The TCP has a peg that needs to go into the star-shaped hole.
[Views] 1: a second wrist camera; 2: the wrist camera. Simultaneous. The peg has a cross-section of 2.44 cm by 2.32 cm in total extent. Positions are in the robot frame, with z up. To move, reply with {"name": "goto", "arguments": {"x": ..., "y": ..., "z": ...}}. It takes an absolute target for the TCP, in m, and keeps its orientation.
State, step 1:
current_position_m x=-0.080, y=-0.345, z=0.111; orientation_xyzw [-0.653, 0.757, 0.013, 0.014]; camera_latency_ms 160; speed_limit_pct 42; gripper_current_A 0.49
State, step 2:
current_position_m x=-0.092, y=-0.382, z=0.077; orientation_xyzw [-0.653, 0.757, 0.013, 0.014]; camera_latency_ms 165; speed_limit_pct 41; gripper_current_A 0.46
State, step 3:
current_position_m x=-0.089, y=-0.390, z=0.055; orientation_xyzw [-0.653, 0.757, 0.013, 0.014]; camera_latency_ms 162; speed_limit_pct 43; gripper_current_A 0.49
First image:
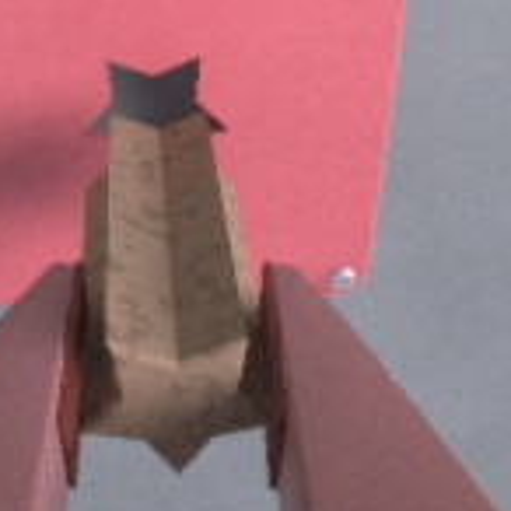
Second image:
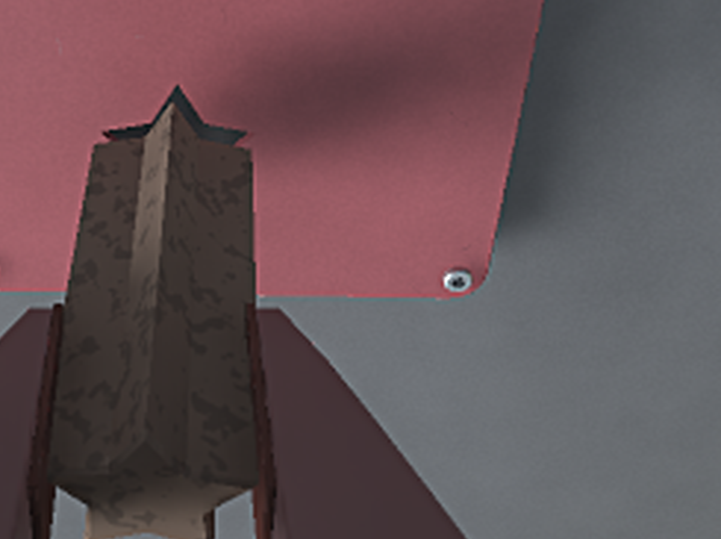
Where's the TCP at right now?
x=-0.089, y=-0.390, z=0.055

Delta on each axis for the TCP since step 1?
x=-0.009, y=-0.045, z=-0.056

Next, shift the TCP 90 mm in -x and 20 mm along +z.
{"name": "goto", "arguments": {"x": -0.179, "y": -0.390, "z": 0.075}}
